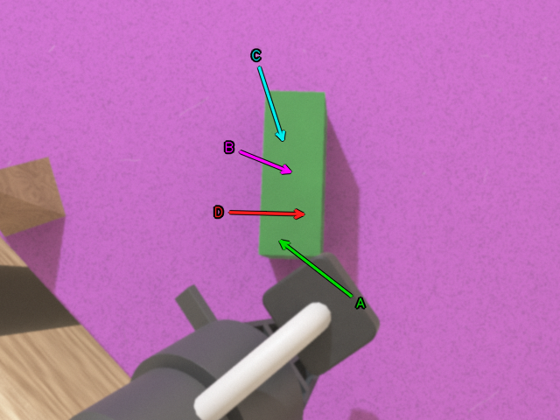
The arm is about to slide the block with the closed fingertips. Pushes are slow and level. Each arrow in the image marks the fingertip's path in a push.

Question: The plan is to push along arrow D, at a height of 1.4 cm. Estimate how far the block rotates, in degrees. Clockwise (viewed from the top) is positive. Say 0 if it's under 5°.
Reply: -28
